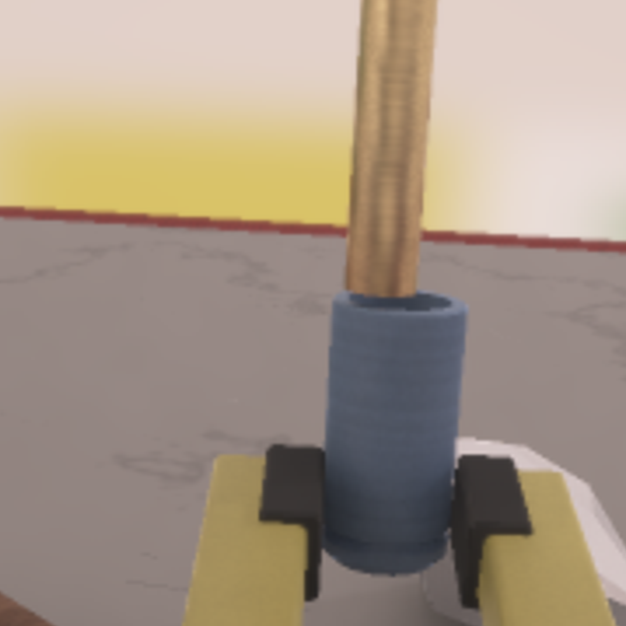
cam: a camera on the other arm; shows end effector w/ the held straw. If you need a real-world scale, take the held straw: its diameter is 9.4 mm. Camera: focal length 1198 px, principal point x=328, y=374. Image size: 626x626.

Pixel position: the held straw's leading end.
x=380, y=289
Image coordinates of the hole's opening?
x=400, y=300
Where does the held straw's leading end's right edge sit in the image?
x=416, y=292
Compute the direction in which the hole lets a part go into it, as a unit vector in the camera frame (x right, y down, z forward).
[-0.05, 0.97, 0.25]
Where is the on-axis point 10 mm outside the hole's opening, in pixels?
x=405, y=224
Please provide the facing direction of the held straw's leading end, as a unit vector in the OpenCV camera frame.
[-0.05, 0.97, 0.25]
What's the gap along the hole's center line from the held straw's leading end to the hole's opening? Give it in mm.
2 mm
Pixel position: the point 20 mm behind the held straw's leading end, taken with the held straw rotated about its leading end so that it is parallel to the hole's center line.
x=390, y=132
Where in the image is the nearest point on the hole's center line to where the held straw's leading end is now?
x=401, y=286
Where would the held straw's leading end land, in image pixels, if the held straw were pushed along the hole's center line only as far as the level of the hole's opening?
x=379, y=303
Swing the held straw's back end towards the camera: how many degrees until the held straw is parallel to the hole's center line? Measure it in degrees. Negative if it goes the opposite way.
0.0
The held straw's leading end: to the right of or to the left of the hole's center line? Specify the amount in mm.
3 mm left
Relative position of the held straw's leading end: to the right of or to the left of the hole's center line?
left
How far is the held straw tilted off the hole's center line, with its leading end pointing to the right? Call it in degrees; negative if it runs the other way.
0.0
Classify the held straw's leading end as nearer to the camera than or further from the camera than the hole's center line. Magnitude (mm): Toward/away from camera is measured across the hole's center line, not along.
Can't tell exactly from this view: probably between 8 mm nearer and 3 mm further. I'd look again from closer, or from another side.
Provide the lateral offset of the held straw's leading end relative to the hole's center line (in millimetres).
4
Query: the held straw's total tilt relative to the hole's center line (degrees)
0.0
